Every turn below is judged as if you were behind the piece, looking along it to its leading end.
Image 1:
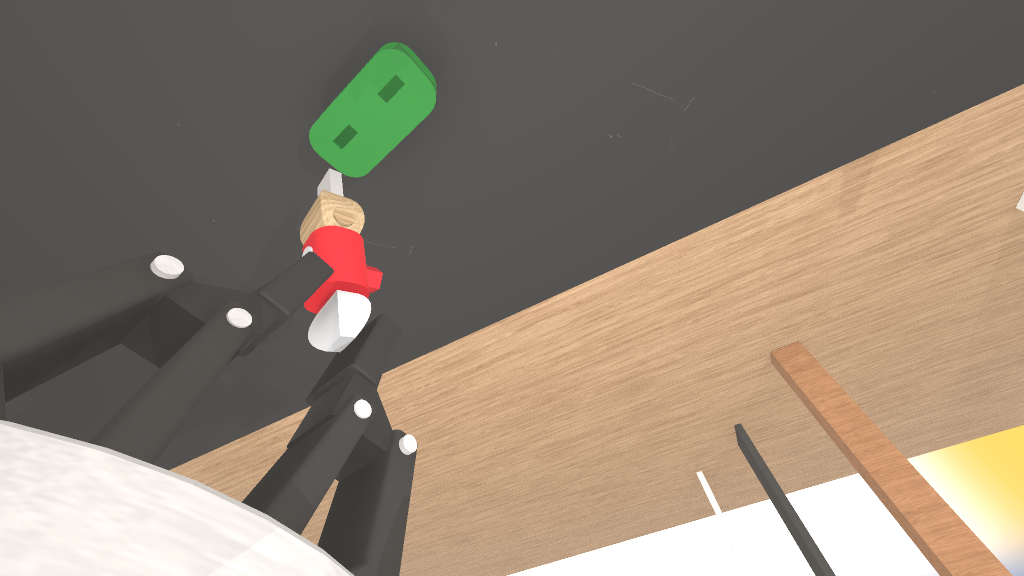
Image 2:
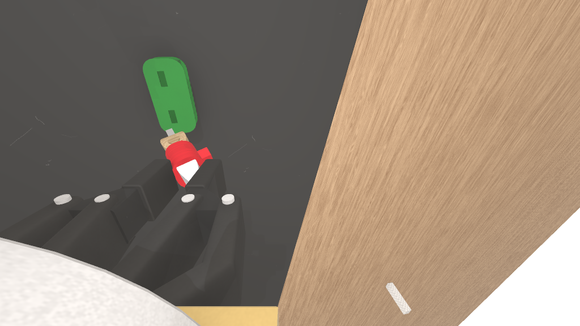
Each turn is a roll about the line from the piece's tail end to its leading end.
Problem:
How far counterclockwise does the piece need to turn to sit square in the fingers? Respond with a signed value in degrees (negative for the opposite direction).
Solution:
-9

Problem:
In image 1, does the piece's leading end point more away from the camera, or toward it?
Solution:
away

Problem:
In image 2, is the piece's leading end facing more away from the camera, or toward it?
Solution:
away
